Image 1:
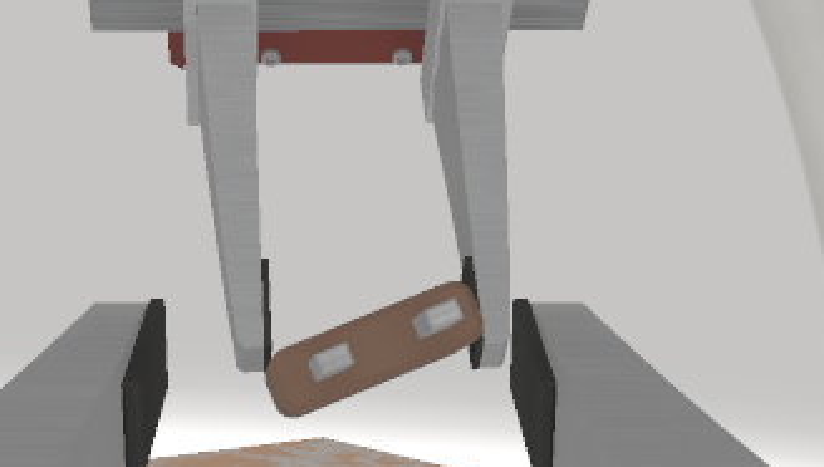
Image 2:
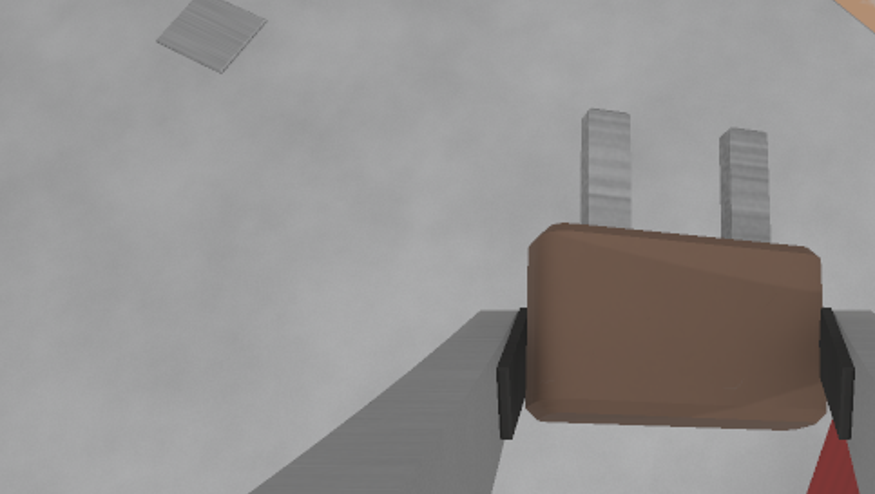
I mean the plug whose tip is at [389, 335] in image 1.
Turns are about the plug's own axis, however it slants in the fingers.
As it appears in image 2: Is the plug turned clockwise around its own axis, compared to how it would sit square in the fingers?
Yes
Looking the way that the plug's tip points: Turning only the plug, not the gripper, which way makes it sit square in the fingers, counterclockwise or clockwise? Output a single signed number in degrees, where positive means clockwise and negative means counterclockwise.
-21
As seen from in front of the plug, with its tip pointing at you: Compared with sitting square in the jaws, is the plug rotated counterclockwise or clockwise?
Counterclockwise
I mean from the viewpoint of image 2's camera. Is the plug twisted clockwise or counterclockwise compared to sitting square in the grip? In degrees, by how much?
Clockwise, 21 degrees
